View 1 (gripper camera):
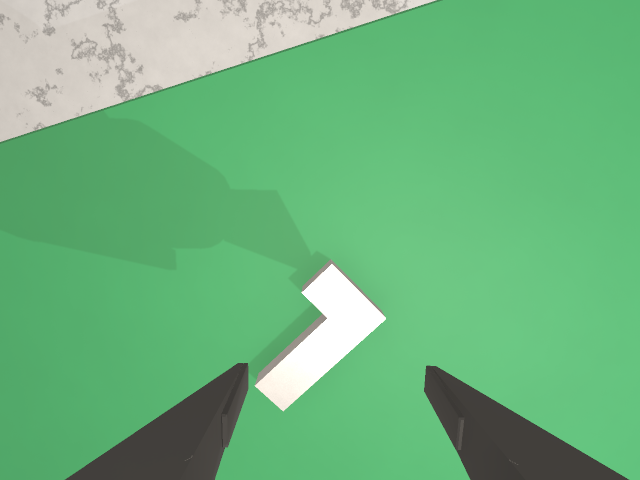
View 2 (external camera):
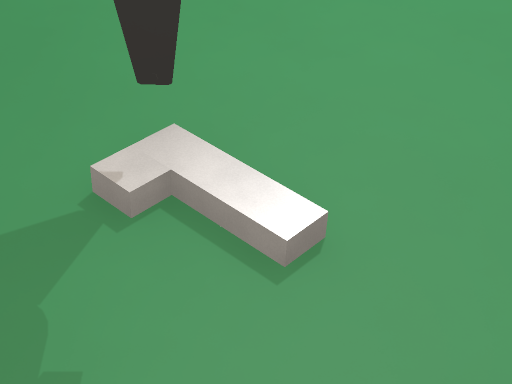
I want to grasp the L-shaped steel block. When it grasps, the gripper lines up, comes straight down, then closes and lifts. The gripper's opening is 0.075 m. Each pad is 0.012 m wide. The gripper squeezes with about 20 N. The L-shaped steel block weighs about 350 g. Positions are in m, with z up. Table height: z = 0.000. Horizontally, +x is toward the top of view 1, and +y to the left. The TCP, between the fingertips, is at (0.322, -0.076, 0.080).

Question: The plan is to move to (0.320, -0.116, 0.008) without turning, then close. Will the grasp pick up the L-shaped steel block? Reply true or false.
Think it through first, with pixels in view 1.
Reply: Open fingertips: (333, 312) and (445, 314)
Their height above the table: 0.008 m
Way in: a finger hits the L-shaped steel block at (331, 314).
Answer: false

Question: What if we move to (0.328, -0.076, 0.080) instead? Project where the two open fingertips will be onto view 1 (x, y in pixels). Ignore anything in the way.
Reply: (248, 361) and (425, 364)

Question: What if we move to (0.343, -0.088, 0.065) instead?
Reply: (279, 314) and (440, 317)

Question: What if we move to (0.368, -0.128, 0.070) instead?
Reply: (370, 263) and (540, 266)

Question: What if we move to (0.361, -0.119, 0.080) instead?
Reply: (350, 286) and (534, 289)

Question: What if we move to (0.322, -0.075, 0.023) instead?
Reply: (268, 319) and (390, 321)

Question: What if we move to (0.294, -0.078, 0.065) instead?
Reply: (261, 409) and (414, 411)

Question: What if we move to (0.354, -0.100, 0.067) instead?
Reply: (306, 291) and (472, 294)

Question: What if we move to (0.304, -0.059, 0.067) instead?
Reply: (221, 393) and (378, 396)
